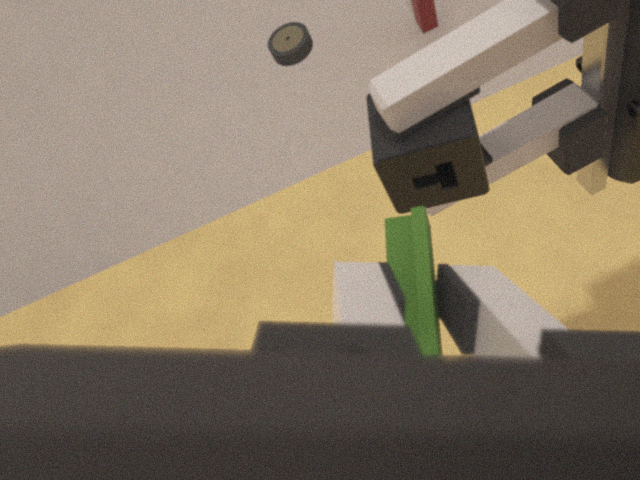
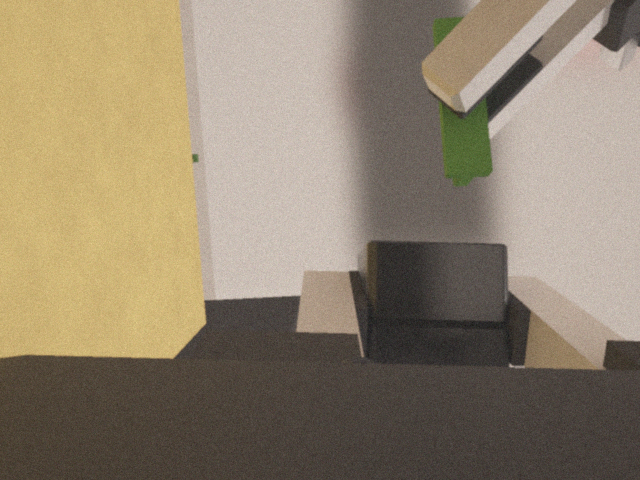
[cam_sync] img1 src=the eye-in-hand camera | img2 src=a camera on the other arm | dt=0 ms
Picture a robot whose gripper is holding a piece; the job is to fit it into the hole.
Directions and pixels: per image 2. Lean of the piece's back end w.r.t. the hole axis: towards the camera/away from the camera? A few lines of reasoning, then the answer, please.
Tip at (465, 180)
30 mm back along its center line: (453, 52)
If it were straight, that would be at (464, 47)
The difference has a component of 3.3 px away from the camera
At about 2.15 px/mm, that's 3.3 / 2.15 = 1.5 mm
Its back end leans asin(1.5 / 30) = 3° that way, so its tip points towards the camera
So: Away

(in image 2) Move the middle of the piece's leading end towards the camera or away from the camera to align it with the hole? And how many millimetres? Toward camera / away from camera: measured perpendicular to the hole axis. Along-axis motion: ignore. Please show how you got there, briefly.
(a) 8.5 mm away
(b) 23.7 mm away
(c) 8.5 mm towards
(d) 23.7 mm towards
Image 2: tip at (465, 180), hole at (424, 249)
Image 1: tip at (406, 218), hole at (433, 179)
Let g be the gap along the axis, d the offset away from image 2's camera, and s the offset to the right in image 2
s ≈ 8.2 mm
In image 2 it looks 14.7 mm out along the axis: 0.99 g - 0.11 d = 14.7
In image 1 it looks -7.2 mm across the axis (right is positive): -0.99 d + 0.15 s = -7.2
Solving: g = 15.8 mm, d = 8.5 mm
So: c

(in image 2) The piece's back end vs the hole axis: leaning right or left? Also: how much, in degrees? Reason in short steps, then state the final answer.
Tip at (465, 180)
30 mm back along its center line: (453, 52)
If it were straight, that would be at (464, 47)
The difference has a component of 10.3 px left
At about 4.66 px/mm, that's 10.3 / 4.66 = 2.2 mm
Its back end leans asin(2.2 / 30) = 4° that way, so its tip points right
So: 4° left

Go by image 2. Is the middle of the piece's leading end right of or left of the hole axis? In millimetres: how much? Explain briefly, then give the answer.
Tip at (465, 180), hole at (424, 249)
Gap along the axis ≈ 15.7 mm
Pushed straight in, it lands at (465, 253)
Its miss has a component of 41.1 px right
Scale that way ≈ 5.04 px/mm
Offset = 41.1 / 5.04 = 8.2 mm
So: 8.2 mm right

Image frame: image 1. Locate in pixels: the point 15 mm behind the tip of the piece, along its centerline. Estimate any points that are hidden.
(411, 281)

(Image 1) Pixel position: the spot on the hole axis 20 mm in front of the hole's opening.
(446, 249)

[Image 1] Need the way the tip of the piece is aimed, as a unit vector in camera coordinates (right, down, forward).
[0.01, -0.90, 0.44]

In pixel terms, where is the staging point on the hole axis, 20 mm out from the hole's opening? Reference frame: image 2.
(424, 150)

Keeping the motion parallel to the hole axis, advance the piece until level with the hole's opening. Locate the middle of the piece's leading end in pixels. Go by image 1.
(398, 162)
